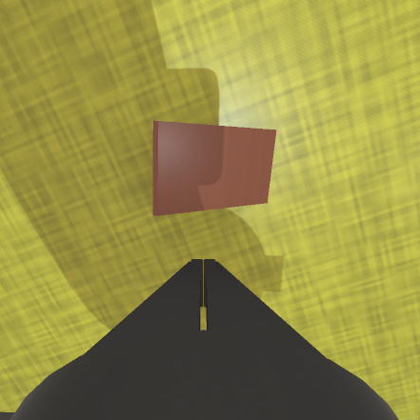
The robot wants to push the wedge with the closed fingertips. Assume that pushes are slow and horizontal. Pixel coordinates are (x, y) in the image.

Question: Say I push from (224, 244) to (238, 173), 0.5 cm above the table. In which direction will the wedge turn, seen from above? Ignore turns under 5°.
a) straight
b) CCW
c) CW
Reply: b

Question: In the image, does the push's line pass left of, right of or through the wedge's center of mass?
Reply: Right of it

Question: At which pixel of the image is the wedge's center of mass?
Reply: (203, 166)

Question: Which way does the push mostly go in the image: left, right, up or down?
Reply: up
